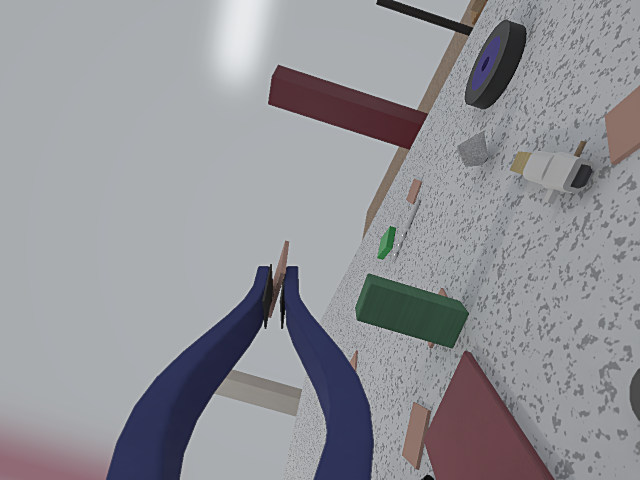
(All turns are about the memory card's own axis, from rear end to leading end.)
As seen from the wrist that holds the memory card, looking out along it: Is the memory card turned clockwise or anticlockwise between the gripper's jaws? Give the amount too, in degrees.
clockwise, 18 degrees

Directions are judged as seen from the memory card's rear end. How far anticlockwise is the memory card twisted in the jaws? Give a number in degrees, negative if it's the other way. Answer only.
-18

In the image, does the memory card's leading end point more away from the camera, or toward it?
away

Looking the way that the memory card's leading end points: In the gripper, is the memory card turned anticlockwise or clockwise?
clockwise

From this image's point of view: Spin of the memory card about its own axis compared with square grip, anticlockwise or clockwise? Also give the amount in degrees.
clockwise, 18 degrees
